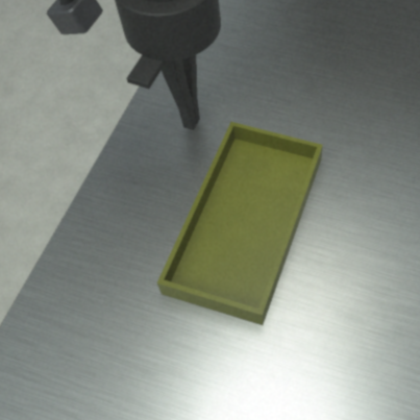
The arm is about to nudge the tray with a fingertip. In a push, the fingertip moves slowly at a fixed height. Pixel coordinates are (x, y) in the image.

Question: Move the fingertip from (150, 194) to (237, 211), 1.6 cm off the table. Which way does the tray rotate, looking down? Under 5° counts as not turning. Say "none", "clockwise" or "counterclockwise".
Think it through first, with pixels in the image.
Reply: In the image, it goes mostly right.
The center of mass is at (246, 218). Projected to the push's height, it's at (245, 213).
The push's line passes through the center of mass.
Pushing right, through the center of mass, slides it with almost no turn.
Answer: none
